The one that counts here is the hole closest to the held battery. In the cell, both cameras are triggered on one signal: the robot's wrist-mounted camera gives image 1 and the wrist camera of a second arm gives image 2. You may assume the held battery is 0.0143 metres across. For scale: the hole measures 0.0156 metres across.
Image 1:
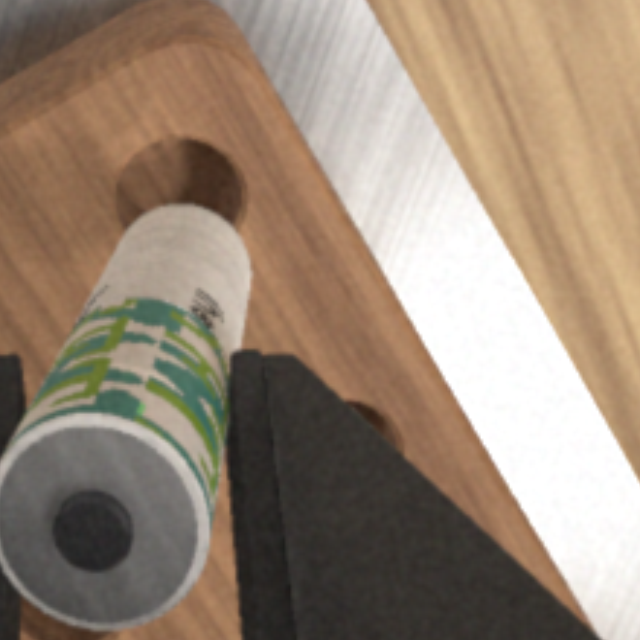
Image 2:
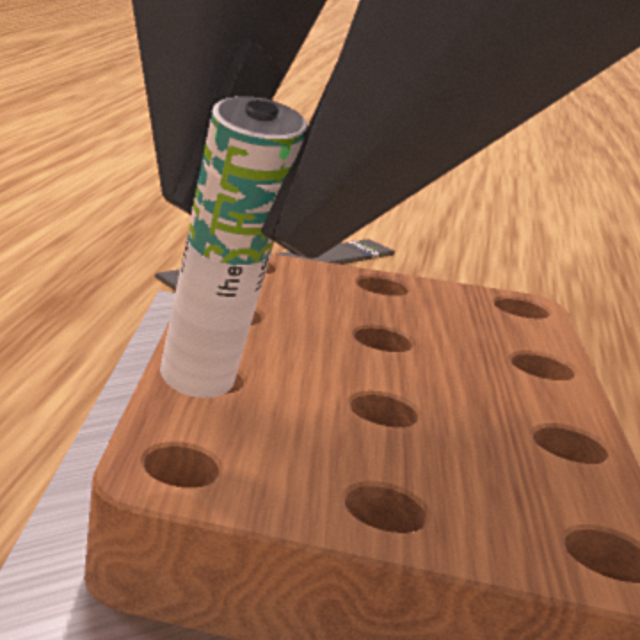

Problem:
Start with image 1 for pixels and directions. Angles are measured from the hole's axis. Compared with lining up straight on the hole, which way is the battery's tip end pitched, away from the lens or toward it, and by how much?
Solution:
Away from the lens, 7.4°
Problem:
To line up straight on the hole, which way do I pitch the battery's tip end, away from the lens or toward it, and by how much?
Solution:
Toward the lens, 7.4°
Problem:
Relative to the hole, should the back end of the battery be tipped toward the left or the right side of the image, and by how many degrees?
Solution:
Toward the right side, 8.5 degrees
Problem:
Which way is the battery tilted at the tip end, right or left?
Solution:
Right
